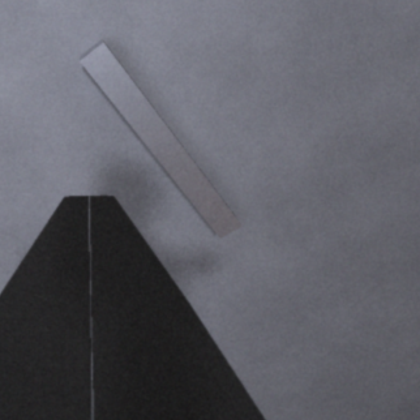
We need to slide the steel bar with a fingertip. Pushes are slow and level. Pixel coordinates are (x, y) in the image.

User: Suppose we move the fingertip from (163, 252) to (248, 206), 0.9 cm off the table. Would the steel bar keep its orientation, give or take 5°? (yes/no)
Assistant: no

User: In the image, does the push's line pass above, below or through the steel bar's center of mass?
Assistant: Below it

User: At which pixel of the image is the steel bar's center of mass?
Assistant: (165, 145)
